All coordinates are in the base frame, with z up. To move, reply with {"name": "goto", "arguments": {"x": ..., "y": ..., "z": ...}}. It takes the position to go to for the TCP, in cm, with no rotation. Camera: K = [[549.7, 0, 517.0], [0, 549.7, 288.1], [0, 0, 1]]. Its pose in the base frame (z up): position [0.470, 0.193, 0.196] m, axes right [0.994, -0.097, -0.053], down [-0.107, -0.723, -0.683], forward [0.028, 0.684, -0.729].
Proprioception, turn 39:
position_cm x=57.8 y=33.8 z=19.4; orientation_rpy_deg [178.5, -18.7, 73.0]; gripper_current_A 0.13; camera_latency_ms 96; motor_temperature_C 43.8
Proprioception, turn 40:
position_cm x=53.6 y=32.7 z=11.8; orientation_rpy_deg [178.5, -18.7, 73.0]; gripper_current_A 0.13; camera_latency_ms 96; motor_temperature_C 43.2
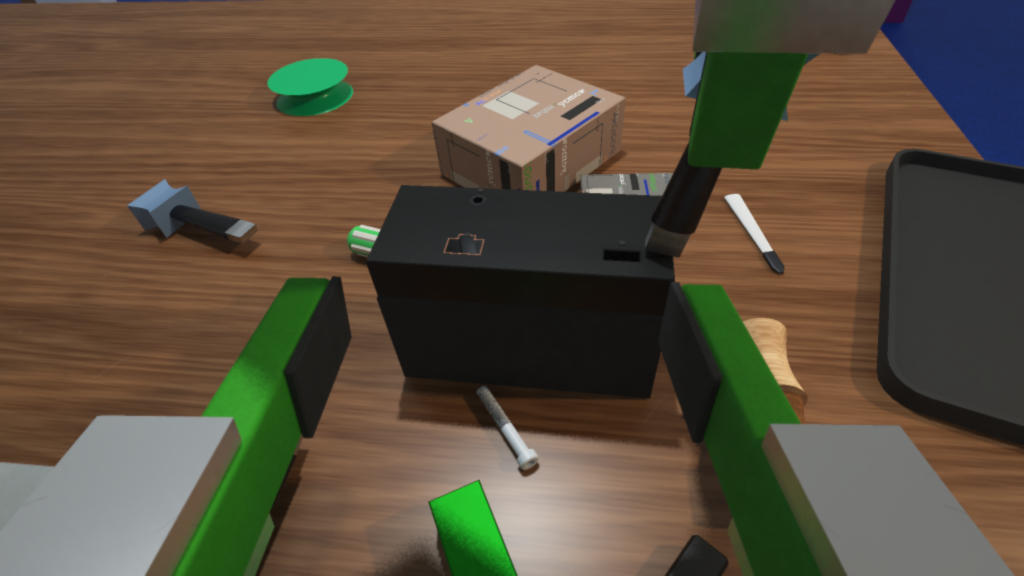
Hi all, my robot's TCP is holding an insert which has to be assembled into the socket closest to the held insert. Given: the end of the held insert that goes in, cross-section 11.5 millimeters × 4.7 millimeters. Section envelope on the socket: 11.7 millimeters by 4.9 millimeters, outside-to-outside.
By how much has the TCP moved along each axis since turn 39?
x=-4.2 y=-1.1 z=-7.6
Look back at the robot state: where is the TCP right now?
x=53.6 y=32.7 z=11.8
